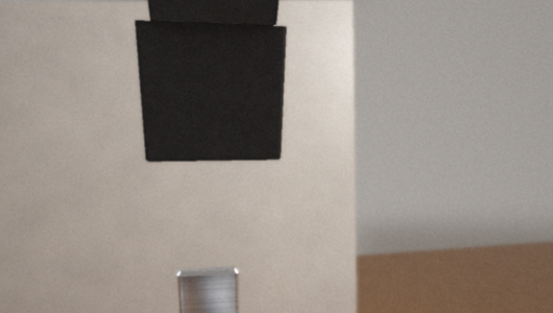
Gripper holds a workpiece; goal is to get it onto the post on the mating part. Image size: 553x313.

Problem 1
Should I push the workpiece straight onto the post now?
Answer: No. Tilt the workpiece's tail end 2.1° farther from the camera, pivoting on its leading end. Move the workpiece 0.001 m left and 0.006 m farther from the camera. Then push it straight on.
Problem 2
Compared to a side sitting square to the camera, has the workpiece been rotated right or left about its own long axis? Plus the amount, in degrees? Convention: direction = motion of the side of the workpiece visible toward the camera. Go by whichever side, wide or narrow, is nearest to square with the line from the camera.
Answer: right, 4.7°
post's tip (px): (208, 268)
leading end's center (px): (212, 154)
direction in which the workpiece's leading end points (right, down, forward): [-0.03, 0.92, 0.39]
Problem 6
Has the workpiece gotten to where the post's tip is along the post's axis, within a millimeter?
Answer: no
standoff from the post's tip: 0.026 m
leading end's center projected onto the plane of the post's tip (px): (214, 281)
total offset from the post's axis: 0.007 m
